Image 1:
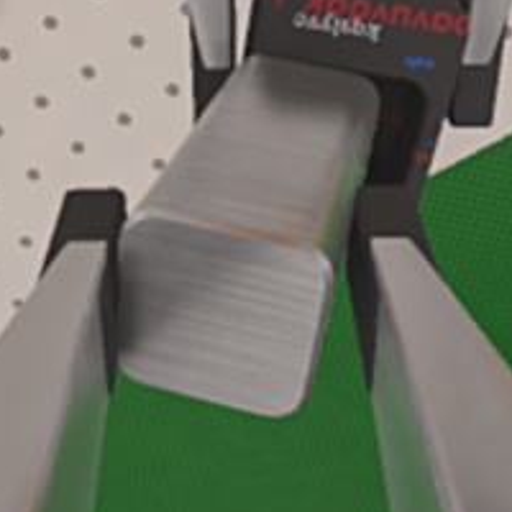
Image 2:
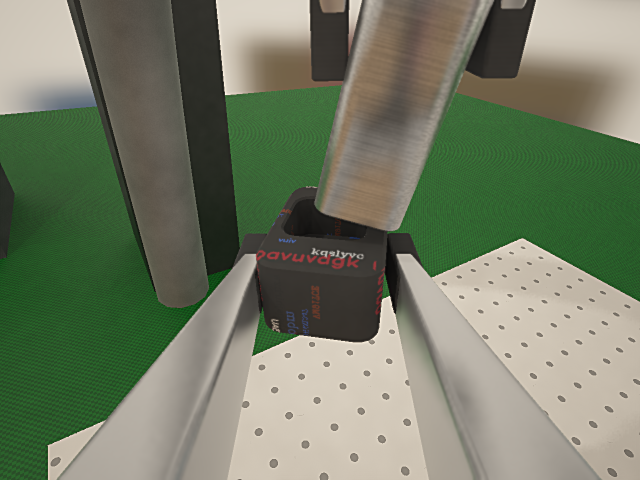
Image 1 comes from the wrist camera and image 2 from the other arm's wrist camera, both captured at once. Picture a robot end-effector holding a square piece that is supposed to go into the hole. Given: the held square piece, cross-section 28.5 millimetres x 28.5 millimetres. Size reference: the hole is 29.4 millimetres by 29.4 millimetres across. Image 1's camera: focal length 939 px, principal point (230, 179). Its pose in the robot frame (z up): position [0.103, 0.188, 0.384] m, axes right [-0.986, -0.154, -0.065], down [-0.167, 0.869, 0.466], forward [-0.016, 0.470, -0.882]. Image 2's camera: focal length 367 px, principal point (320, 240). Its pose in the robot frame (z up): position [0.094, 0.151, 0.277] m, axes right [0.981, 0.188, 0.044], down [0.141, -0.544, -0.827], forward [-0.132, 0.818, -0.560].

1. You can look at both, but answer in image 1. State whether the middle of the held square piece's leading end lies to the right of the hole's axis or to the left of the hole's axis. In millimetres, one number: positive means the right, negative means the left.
-9.0
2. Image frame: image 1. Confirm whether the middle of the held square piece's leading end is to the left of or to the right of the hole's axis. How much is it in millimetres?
left, 9.0 mm
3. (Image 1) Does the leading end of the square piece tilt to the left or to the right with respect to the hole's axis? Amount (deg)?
right, 12°
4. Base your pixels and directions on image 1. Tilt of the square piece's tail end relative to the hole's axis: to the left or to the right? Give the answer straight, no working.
left
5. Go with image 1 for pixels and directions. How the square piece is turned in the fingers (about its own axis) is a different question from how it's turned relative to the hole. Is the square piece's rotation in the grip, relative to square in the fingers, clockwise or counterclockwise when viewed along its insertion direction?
Clockwise
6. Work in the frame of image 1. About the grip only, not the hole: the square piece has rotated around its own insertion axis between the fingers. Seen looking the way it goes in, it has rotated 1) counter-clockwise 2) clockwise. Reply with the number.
2
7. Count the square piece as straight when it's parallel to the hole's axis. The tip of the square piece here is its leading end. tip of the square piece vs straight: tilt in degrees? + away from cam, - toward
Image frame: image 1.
+7°
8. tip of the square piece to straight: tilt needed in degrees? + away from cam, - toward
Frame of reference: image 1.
-7°
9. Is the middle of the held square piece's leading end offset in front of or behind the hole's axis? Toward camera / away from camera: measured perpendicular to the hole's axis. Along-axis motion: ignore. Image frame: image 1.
in front
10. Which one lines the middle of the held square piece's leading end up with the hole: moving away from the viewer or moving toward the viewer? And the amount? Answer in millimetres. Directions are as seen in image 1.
away, 8.0 mm
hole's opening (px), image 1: (346, 139)
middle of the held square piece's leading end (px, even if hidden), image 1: (298, 132)
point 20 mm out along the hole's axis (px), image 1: (357, 187)
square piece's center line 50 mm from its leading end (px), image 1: (242, 257)
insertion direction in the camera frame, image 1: [0.00, -0.49, 0.87]
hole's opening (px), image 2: (328, 216)
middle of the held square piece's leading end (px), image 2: (358, 202)
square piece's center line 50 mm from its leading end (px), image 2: (409, 42)
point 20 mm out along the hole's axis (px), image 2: (327, 164)
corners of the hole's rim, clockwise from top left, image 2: (299, 196), (371, 201), (364, 240), (279, 233)
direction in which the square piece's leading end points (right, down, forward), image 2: [-0.21, 0.78, 0.59]
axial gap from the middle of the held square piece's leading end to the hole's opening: 8.5 mm
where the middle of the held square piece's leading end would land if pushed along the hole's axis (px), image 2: (357, 224)
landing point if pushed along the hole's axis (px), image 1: (295, 113)
